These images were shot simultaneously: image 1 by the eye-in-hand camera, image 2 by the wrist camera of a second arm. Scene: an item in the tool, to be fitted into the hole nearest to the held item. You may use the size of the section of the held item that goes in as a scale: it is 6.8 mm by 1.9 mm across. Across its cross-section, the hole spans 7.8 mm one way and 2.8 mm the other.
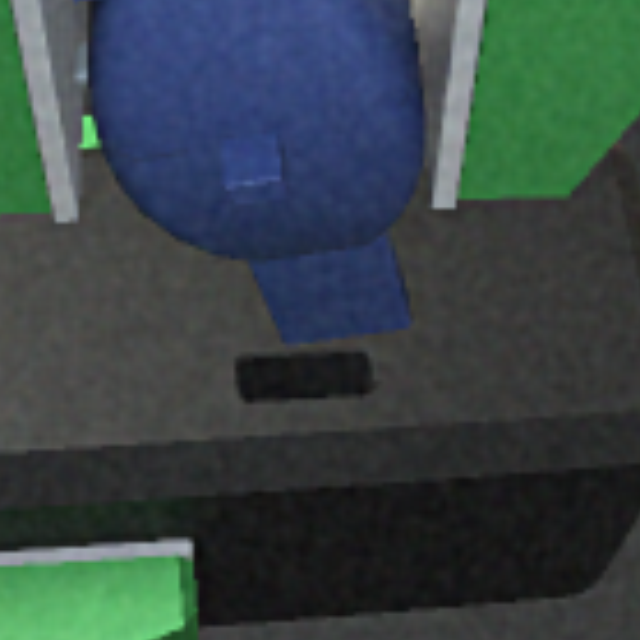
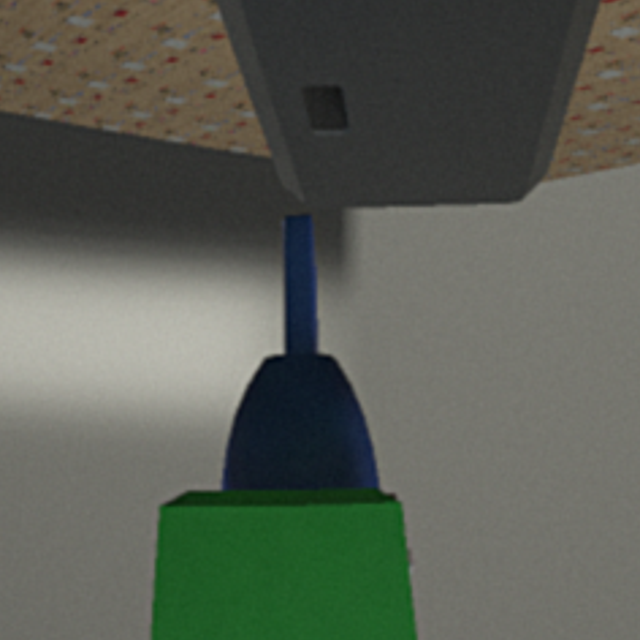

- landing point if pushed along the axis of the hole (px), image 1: (333, 401)
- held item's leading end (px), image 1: (347, 322)
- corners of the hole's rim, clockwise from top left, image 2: (300, 87), (341, 86), (349, 132), (311, 133)
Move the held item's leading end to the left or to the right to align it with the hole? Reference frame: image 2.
right
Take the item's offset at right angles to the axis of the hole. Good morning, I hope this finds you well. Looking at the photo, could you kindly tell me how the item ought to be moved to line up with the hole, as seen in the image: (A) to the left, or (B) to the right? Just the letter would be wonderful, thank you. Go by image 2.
B
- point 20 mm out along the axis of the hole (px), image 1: (333, 176)
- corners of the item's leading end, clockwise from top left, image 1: (282, 316), (410, 298), (412, 328), (284, 347)
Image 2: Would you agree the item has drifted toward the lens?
No
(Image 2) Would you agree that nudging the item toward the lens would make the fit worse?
No
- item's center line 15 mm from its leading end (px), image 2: (304, 446)
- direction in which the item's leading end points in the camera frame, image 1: [0.15, 0.47, 0.87]
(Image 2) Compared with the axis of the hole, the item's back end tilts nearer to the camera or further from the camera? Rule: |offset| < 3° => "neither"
nearer
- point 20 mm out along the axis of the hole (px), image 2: (326, 395)
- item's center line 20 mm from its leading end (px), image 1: (261, 87)
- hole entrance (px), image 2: (325, 111)
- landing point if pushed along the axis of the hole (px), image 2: (303, 119)
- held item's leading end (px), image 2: (301, 240)
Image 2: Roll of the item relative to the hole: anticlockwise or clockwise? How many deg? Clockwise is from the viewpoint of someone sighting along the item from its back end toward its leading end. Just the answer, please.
clockwise, 3°
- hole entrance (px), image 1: (306, 375)
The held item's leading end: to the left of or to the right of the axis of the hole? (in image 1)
right
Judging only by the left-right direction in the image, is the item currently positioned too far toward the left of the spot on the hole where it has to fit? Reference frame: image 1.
No
